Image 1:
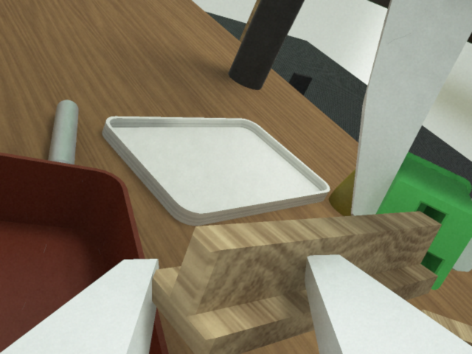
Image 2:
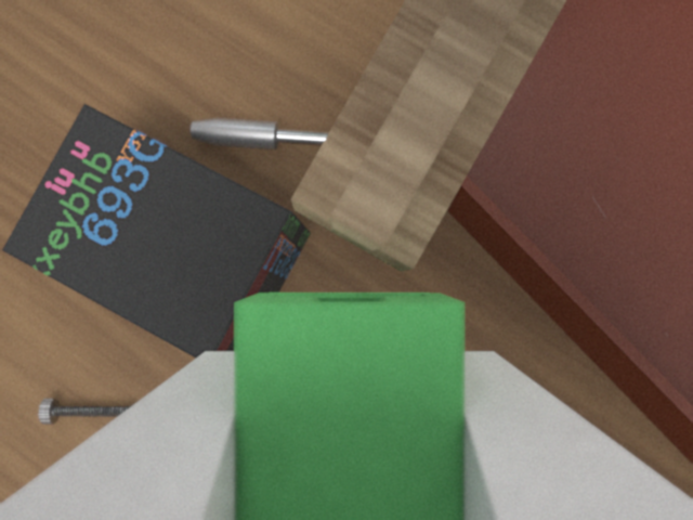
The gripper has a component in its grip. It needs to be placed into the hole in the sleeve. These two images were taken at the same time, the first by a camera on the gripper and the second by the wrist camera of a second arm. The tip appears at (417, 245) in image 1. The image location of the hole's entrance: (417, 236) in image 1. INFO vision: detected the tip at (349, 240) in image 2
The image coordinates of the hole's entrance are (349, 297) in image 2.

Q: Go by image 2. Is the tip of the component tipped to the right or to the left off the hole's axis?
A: Left

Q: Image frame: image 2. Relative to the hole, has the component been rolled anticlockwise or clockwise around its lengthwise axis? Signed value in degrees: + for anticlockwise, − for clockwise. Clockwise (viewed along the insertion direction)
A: +2
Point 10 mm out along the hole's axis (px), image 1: (417, 250)
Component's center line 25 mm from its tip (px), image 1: (363, 254)
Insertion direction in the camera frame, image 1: [0.32, -0.23, 0.92]
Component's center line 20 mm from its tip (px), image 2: (437, 87)
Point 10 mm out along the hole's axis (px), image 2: (349, 209)
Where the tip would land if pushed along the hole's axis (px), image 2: (349, 297)
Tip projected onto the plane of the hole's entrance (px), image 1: (416, 237)

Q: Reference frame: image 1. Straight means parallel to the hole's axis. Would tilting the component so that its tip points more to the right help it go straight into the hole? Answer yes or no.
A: no

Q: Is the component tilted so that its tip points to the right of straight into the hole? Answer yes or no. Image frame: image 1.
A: yes
